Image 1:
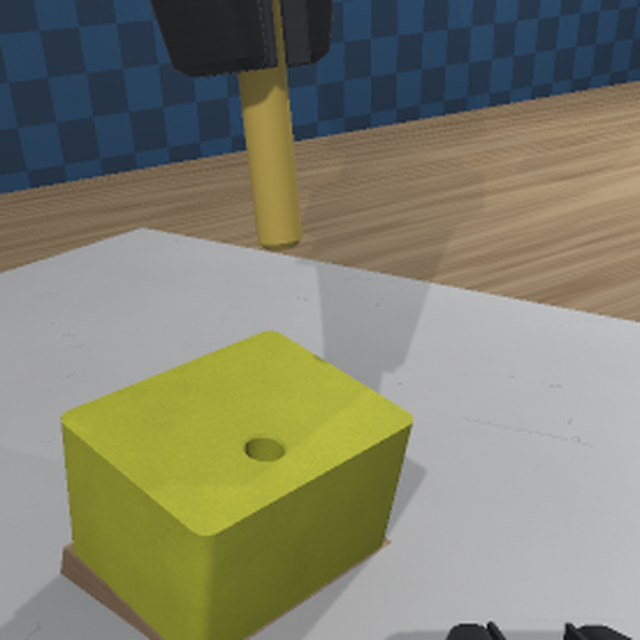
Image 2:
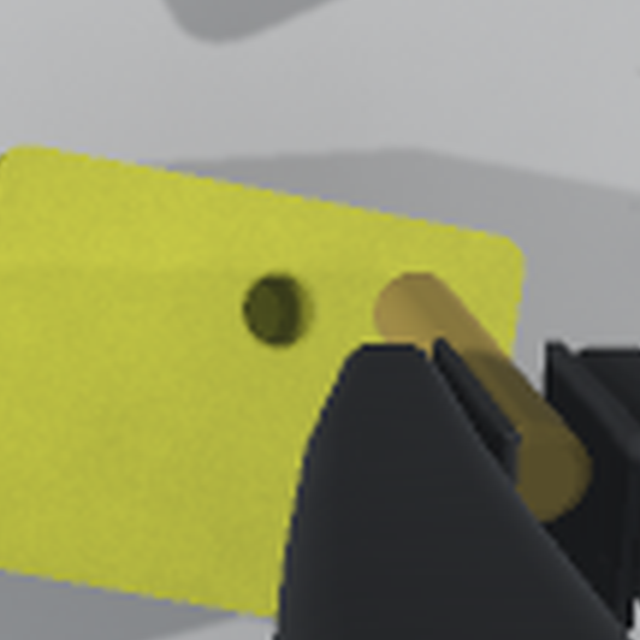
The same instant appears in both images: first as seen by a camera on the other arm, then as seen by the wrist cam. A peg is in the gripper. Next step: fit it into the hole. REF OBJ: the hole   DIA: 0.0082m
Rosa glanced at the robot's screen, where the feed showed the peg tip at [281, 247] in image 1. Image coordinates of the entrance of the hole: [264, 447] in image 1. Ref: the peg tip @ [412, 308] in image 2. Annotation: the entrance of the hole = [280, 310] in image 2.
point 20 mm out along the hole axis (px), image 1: [273, 363]
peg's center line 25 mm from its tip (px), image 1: [263, 82]
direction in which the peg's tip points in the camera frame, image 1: [0.11, 0.88, 0.46]
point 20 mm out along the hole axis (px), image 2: [332, 307]
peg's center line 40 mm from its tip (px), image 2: [540, 476]
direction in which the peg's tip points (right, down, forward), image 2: [0.01, -0.22, 0.98]
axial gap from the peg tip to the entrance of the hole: 43 mm
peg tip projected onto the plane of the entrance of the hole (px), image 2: [284, 315]
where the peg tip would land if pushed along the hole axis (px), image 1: [260, 447]

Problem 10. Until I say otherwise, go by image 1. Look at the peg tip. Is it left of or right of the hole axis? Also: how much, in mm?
left, 1 mm

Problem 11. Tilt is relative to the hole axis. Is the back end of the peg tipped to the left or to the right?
left

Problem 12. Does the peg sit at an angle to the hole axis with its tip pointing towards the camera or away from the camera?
towards

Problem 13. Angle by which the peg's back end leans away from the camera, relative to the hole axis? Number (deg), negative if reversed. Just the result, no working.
15

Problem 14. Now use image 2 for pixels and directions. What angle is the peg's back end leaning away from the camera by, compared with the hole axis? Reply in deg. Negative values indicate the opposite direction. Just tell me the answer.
-7

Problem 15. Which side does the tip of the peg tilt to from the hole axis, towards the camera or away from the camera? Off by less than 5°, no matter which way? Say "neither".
away

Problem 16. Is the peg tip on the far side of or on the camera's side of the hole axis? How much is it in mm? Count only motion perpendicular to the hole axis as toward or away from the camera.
far side, 1 mm

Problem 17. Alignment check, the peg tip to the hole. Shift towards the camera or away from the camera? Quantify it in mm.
towards, 1 mm
